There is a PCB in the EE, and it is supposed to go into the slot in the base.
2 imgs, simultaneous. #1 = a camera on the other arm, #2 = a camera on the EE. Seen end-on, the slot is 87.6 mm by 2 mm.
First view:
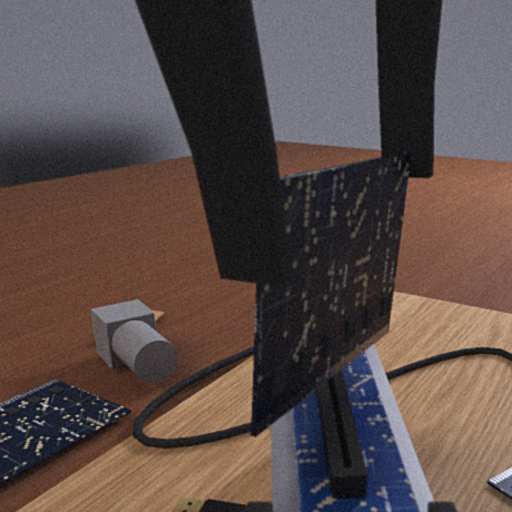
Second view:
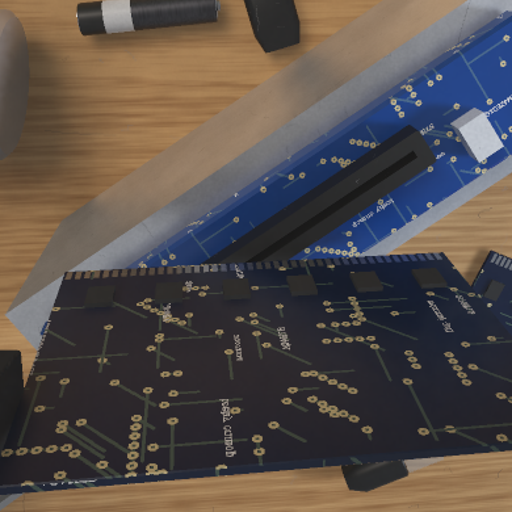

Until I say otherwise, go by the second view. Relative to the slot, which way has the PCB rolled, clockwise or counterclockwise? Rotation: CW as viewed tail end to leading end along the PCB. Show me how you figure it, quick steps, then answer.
Across its leading end, its midline runs from (75, 274) to (433, 255)
Matched to the slot, that would run from (113, 361) to (411, 163)
So it's rolled about 34° clockwise
Answer: clockwise

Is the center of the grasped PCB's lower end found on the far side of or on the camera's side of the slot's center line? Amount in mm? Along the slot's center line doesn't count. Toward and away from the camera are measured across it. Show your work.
The second view: leading end at (259, 264), slot at (259, 257)
The first view: leading end at (332, 375), slot at (331, 385)
Let g be the gap along the axis, d the offset away from the second view's camera, and s the offset to the right in the second view
s ≈ -0.1 mm
In the second view it looks 1.5 mm out along the axis: 0.39 g + 0.92 d = 1.5
In the first view it looks 3.3 mm out along the axis: 0.88 g - 0.16 d + 0.45 s = 3.3
Solving: g = 3.8 mm, d = 0.0 mm
Answer: 0.0 mm

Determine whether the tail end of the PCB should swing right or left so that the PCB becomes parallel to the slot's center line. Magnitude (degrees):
left, 2°

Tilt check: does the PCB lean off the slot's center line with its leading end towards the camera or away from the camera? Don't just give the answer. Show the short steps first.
If it were straight, the PCB would be seen about 23° from end-on
It's seen about 26° from end-on
Its tail end leans 26 - 23 = 3° away from the camera, so its leading end points towards the camera
Answer: towards

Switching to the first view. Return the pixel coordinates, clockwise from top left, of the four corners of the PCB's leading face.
(255, 432), (382, 333), (386, 334), (260, 434)

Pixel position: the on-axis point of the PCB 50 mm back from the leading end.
(346, 219)

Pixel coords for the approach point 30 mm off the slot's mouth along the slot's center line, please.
(334, 297)

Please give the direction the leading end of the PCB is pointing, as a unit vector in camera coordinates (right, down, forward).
[-0.08, 0.91, 0.39]

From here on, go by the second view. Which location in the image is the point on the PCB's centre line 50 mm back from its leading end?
(291, 398)

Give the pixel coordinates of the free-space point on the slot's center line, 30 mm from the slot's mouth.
(269, 317)

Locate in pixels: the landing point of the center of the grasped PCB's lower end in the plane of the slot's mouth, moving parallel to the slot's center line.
(258, 258)

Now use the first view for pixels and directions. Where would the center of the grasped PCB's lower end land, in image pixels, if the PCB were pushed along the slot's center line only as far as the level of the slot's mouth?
(331, 385)

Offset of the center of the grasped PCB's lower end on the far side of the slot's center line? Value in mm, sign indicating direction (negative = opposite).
-0.1
